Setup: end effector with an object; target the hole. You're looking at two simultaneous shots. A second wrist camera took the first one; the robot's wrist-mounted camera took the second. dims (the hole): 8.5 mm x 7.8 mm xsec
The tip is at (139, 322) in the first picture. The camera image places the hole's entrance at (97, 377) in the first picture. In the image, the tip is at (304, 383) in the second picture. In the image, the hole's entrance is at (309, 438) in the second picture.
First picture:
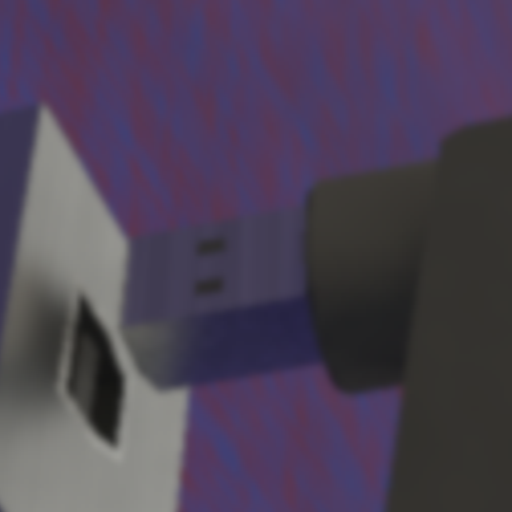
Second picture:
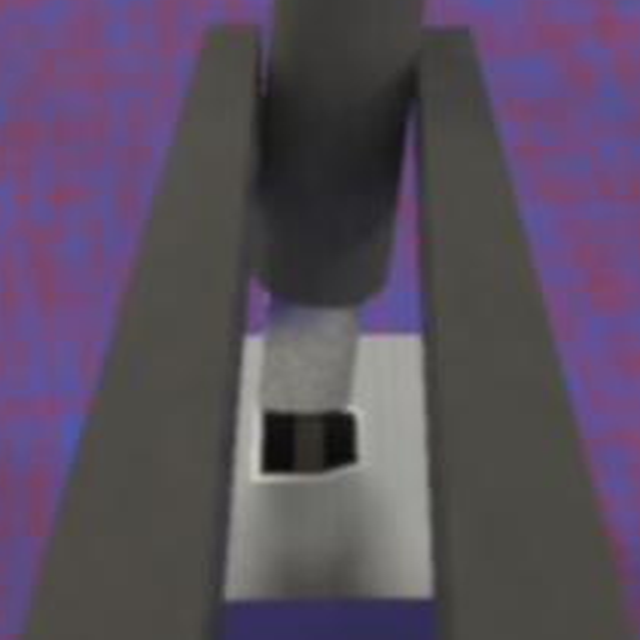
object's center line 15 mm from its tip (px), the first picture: (372, 280)
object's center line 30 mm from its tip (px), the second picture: (341, 51)
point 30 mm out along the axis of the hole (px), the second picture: (312, 115)
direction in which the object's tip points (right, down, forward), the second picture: [-0.11, 0.90, 0.41]
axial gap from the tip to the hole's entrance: 3 mm
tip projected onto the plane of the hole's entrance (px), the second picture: (304, 409)
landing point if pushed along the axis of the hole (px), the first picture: (100, 331)
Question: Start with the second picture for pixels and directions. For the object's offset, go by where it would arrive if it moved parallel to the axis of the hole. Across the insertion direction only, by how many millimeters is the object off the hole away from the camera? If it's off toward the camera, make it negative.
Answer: +4 mm
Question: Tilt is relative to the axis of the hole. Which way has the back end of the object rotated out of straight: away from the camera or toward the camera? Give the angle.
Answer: Away from the camera, 3°
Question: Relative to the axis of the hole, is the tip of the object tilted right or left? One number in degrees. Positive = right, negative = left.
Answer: -5
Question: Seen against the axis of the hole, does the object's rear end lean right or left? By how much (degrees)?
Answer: right, 5 deg
